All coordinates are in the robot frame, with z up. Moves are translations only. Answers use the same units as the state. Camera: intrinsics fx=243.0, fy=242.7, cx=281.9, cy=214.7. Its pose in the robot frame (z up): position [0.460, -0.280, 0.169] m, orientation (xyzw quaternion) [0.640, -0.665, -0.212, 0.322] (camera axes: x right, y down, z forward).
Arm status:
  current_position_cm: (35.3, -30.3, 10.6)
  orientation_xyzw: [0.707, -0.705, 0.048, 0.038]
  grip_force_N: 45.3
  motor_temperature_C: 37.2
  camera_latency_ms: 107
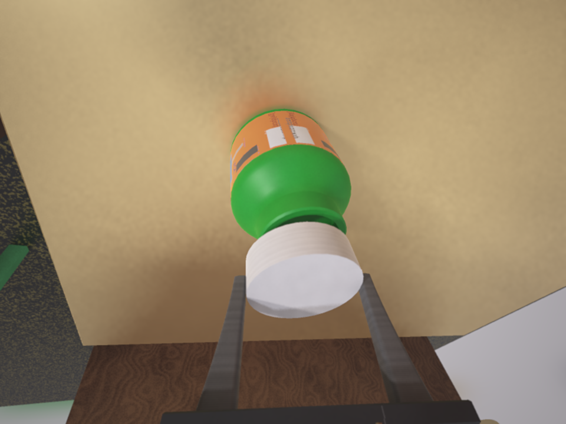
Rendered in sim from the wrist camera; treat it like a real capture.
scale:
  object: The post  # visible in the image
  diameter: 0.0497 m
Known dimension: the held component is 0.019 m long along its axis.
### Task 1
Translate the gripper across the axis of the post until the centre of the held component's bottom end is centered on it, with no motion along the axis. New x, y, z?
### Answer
(35.5, -30.8, 10.6)
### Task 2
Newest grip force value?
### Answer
45.3 N
